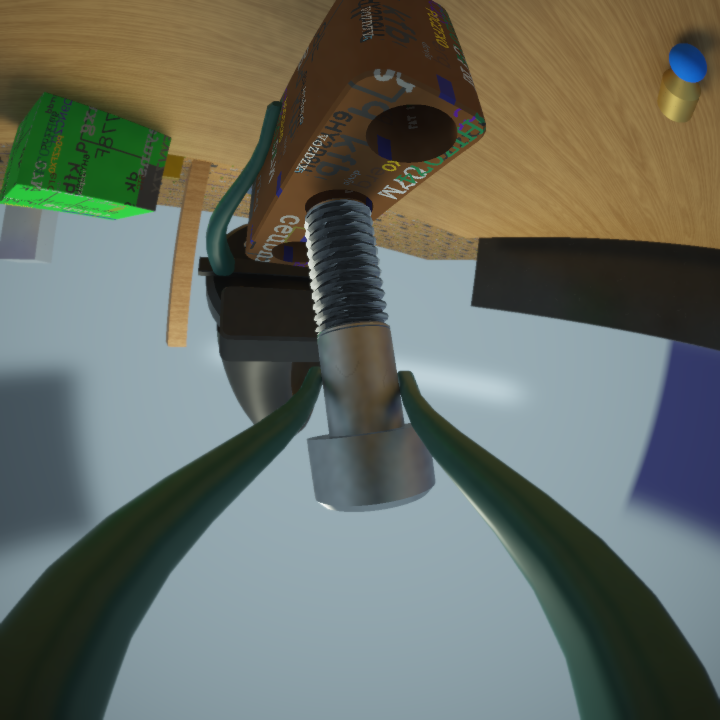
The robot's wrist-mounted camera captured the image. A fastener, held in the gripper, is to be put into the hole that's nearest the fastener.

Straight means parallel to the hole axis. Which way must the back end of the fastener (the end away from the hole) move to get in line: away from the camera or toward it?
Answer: Away from the camera

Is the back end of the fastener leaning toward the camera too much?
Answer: Yes

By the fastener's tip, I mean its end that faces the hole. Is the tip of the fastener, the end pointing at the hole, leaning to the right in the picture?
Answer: No

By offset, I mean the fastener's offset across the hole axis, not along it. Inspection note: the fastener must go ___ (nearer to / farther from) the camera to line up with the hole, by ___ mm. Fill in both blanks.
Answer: Farther from, 4 mm
